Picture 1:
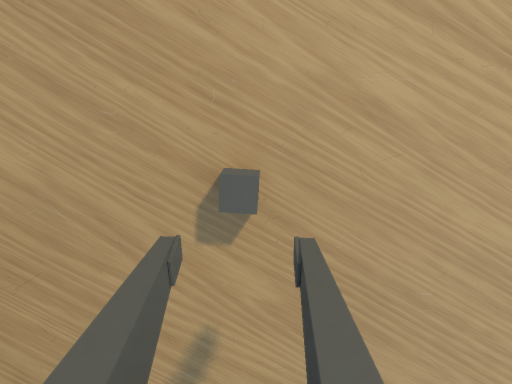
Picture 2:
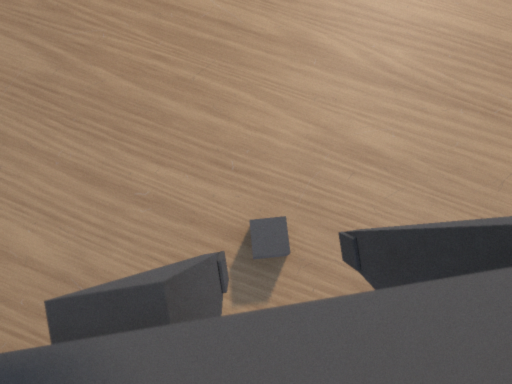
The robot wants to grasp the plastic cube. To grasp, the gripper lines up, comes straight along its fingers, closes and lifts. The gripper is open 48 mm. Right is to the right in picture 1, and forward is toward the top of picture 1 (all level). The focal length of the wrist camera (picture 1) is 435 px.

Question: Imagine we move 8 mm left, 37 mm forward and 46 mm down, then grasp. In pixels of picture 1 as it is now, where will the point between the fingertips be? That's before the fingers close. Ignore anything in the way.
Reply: (227, 148)

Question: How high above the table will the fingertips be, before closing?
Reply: 15 mm

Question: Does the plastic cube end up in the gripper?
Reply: No

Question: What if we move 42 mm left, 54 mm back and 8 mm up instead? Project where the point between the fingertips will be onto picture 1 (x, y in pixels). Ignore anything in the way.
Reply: (142, 368)

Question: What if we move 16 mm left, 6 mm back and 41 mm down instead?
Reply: (212, 231)
